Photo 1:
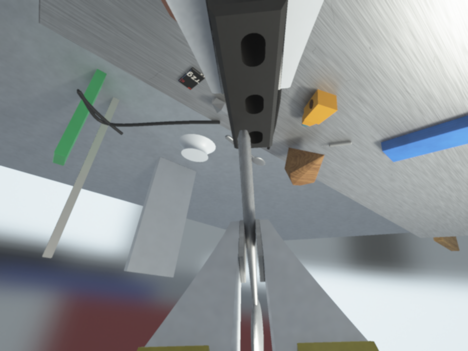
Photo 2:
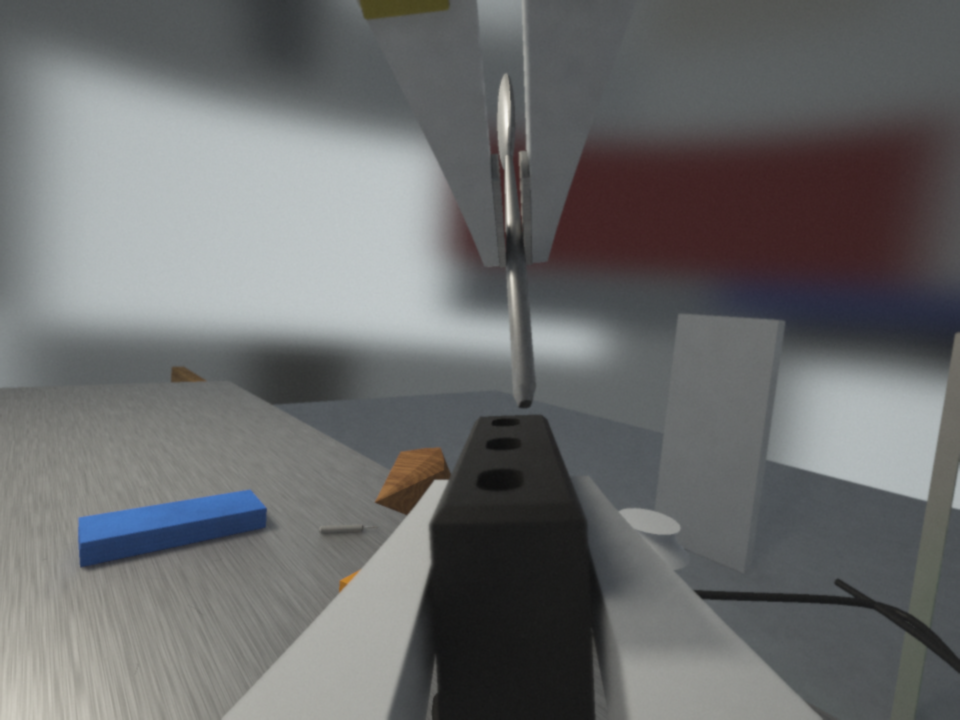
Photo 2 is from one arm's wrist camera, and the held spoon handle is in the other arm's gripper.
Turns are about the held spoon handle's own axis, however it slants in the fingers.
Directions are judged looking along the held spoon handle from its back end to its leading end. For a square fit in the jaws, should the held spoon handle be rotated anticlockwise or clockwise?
Clockwise
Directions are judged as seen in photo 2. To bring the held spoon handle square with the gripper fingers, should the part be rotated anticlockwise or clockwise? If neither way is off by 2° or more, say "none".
Anticlockwise
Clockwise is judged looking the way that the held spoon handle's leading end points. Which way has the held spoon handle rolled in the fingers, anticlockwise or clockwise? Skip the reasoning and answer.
Anticlockwise
